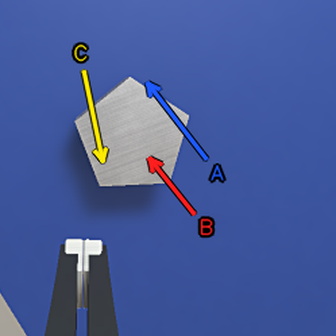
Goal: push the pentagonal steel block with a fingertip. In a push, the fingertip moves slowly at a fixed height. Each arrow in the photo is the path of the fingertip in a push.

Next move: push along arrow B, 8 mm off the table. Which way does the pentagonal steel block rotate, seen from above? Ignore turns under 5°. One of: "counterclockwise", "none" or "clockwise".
none
